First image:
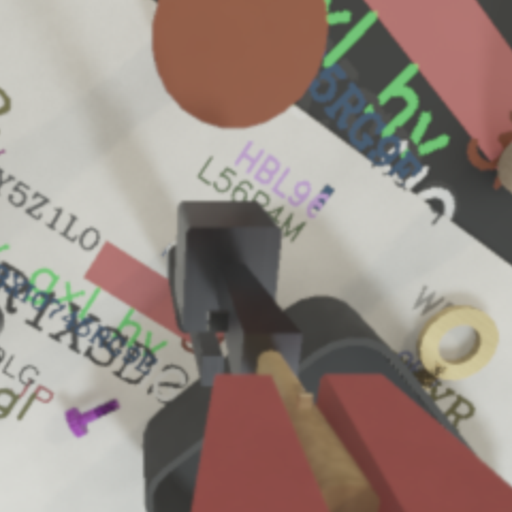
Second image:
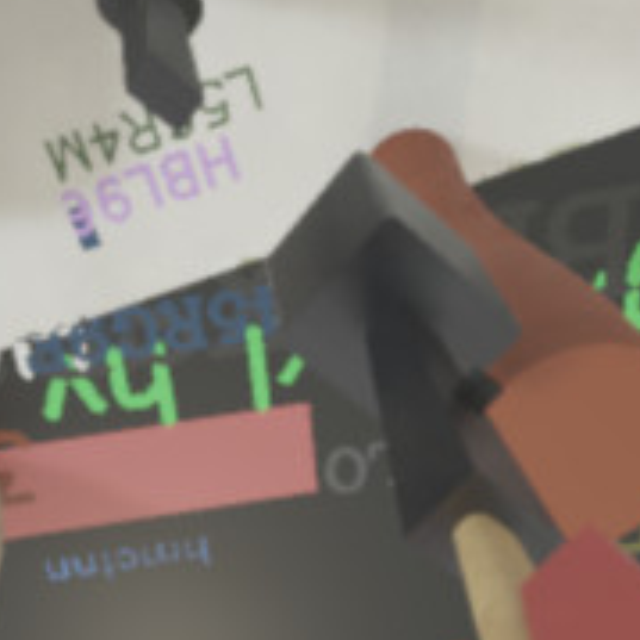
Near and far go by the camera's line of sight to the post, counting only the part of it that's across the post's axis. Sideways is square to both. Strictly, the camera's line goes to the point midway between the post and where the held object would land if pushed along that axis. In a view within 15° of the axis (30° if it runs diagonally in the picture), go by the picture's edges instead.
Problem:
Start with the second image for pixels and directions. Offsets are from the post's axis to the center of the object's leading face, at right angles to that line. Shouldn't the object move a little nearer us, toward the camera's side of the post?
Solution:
Yes

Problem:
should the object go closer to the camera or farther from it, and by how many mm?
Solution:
closer to the camera, 25 mm

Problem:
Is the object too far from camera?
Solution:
Yes

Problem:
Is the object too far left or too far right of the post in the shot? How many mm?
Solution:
Right, 15 mm

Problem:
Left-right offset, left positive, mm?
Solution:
-15 mm

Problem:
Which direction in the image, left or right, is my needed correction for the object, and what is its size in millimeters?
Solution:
Left, 15 mm

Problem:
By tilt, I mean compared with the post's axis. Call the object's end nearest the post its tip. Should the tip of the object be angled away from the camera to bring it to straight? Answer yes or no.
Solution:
no
